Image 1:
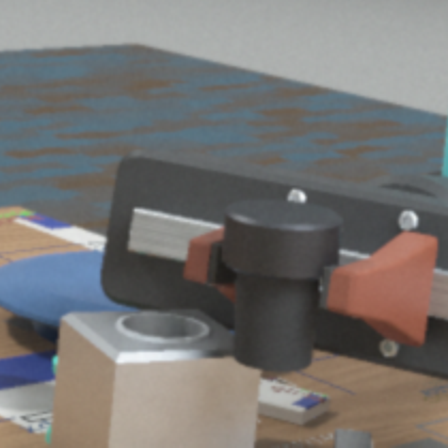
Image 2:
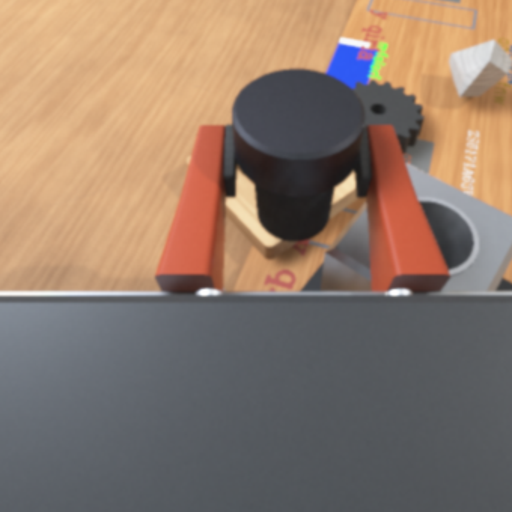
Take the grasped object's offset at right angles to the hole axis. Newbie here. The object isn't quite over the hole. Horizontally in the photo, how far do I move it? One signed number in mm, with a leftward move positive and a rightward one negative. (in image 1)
+29.6 mm
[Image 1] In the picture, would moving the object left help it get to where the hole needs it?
Yes
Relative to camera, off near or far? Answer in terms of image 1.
Near
